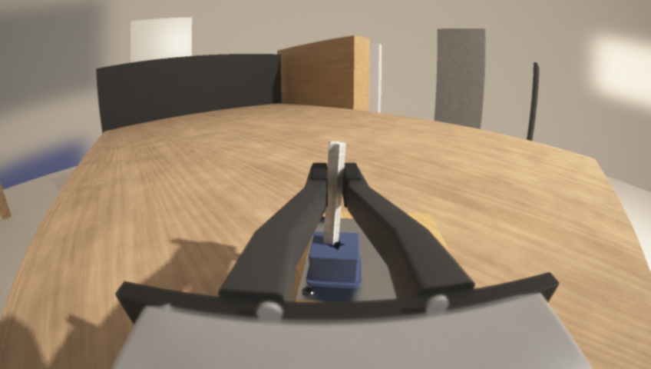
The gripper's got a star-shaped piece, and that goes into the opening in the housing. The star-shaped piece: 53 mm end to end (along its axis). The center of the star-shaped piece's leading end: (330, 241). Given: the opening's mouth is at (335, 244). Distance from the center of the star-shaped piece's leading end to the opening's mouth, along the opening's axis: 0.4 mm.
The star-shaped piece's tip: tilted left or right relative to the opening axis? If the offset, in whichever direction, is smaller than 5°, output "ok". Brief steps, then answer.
Tip at (330, 241)
50 mm back along its center line: (336, 149)
If it were straight, that would be at (330, 149)
The difference has a component of 5.4 px right
At about 2.15 px/mm, that's 5.4 / 2.15 = 2.5 mm
Its tail end leans asin(2.5 / 50) = 3° that way, so its tip points left
Final answer: ok

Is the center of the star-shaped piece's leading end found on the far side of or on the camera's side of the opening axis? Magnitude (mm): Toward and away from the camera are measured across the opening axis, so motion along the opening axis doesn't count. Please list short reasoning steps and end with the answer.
Tip at (330, 241), opening at (335, 244)
Gap along the axis ≈ 0.4 mm
Pushed straight in, it lands at (330, 241)
Its miss has a component of 2.4 px away from the camera
Scale that way ≈ 1.04 px/mm
Offset = 2.4 / 1.04 = 2.3 mm
Final answer: Far side, 2.3 mm

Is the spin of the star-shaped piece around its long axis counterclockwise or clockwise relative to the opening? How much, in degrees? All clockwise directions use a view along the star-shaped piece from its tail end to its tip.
Counterclockwise, 6°

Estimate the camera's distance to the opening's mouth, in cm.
14.3 cm

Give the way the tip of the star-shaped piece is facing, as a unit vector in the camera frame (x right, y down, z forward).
[-0.05, 0.94, 0.34]

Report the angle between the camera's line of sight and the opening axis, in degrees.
56°

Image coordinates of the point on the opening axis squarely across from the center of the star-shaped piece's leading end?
(335, 243)
